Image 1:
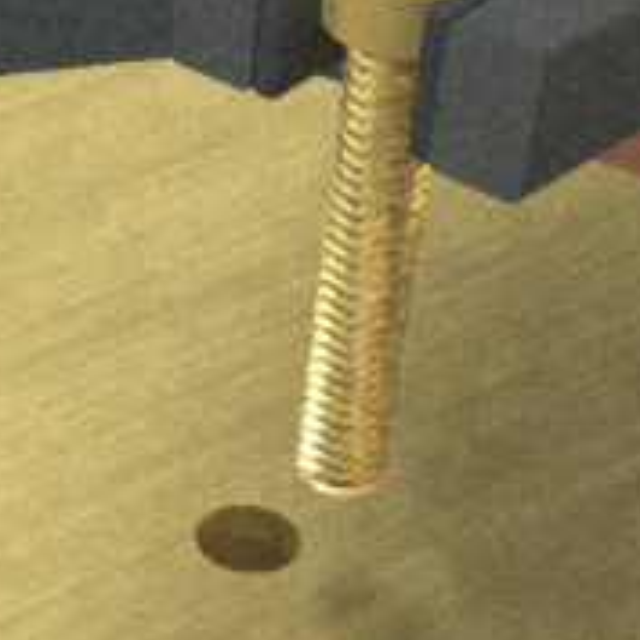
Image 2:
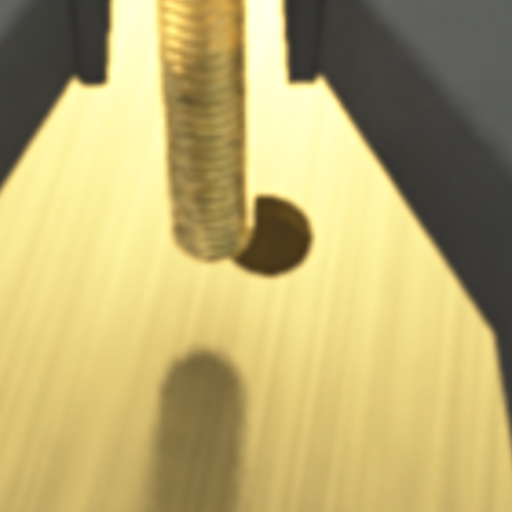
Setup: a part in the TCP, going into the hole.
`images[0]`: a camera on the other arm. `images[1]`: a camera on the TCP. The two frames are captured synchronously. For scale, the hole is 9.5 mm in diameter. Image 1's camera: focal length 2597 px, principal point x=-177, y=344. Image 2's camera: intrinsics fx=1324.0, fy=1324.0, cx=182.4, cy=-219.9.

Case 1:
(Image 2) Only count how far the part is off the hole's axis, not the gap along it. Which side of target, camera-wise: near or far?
Near.
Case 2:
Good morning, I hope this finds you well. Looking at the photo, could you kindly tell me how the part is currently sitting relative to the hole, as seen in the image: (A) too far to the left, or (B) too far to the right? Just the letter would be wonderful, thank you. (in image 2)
A
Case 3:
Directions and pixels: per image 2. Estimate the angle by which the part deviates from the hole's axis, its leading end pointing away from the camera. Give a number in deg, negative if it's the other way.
-1
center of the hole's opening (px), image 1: x=248, y=538
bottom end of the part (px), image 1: x=339, y=469
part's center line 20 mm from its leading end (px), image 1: x=365, y=285
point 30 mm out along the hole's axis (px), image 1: x=277, y=262
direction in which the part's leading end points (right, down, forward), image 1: [0.01, 0.80, 0.61]
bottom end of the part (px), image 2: x=210, y=228
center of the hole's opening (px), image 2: x=267, y=234
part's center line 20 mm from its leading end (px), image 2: x=205, y=95
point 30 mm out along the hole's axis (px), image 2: x=274, y=45
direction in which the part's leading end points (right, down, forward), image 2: [0.03, 0.78, 0.62]
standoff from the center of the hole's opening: 8.5 mm
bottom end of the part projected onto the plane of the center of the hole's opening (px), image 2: x=211, y=275
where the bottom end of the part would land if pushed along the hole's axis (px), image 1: x=330, y=543
